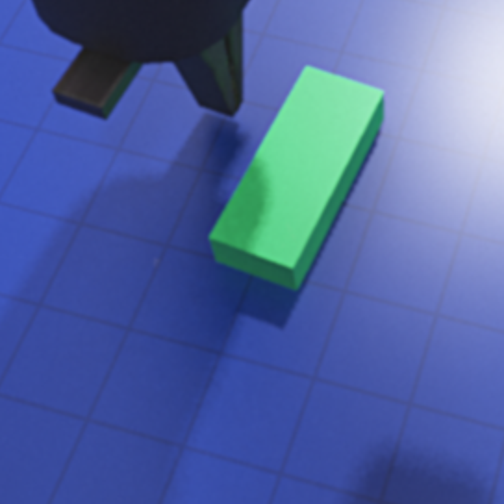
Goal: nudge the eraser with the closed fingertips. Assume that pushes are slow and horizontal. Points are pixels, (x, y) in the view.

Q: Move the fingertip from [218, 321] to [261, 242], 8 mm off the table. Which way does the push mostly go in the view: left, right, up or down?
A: up

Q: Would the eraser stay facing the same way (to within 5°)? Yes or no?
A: Yes
